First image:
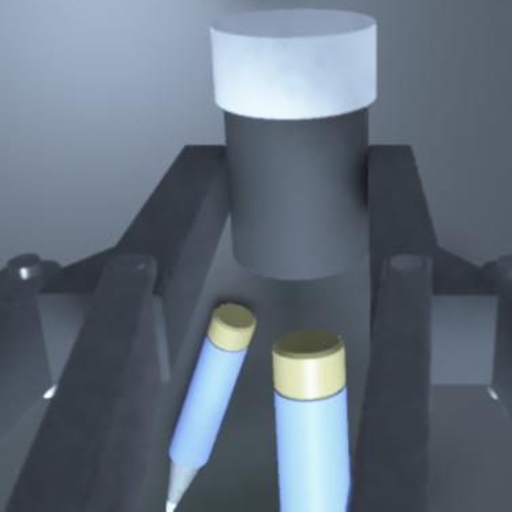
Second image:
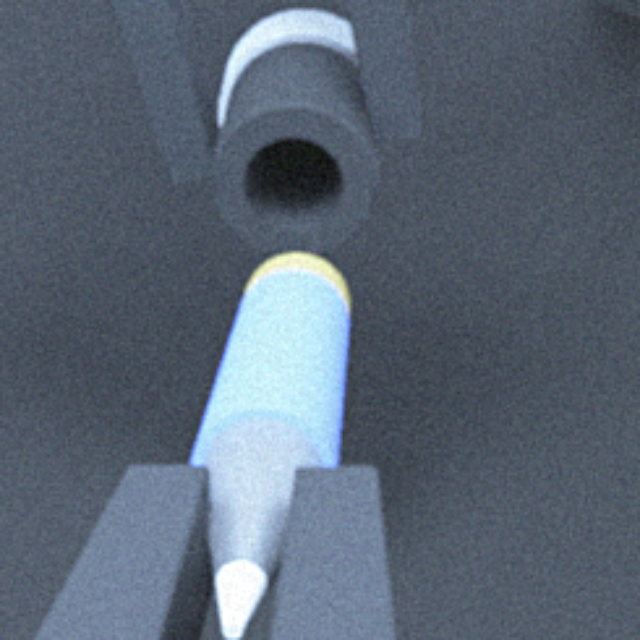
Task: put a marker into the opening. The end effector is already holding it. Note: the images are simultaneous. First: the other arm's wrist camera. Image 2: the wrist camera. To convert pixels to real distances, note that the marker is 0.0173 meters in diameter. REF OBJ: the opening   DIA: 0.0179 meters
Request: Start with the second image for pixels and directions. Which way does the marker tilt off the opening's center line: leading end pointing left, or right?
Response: right
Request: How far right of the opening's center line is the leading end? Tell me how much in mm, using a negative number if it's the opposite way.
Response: 2.8
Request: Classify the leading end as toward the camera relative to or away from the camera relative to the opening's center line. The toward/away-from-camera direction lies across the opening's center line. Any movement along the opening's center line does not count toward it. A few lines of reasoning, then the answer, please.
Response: The second image: leading end at x=297, y=303, opening at x=293, y=185
The first image: leading end at x=308, y=341, opening at x=301, y=247
Let g be the gap along the axis, d the offset away from the second image's camera, and s the offset to the right in the second image
s ≈ 2.8 mm
In the second image it looks 19.0 mm out along the axis: 0.39 g + 0.92 d - 0.01 s = 19.0
In the first image it looks 22.4 mm out along the axis: 0.9 g - 0.43 d - 0.1 s = 22.4
Solving: g = 29.2 mm, d = 8.3 mm
Final answer: away
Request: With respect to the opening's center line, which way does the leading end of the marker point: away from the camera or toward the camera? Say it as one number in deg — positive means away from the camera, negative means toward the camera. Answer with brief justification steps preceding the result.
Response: If it were straight, the marker would be seen about 27° from end-on
It's seen about 16° from end-on
Its back end leans 27 - 16 = 11° toward the camera, so its leading end points away from the camera
Final answer: 11
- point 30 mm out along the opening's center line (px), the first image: x=305, y=365
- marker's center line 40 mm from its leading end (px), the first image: x=315, y=496
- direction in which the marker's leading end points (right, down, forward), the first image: [-0.04, -0.99, -0.13]
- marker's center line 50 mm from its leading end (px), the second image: x=277, y=406
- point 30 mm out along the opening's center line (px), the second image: x=285, y=258
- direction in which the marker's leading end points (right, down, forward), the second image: [0.06, -0.38, 0.92]
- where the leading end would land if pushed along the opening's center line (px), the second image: x=304, y=229
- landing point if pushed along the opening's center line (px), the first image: x=304, y=230
